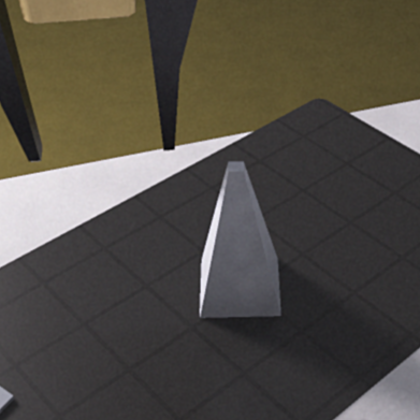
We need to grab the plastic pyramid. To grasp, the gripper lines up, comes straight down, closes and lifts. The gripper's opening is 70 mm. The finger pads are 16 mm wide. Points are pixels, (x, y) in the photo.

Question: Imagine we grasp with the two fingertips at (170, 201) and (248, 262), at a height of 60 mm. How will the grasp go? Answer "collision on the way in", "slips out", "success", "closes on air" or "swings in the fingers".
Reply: slips out
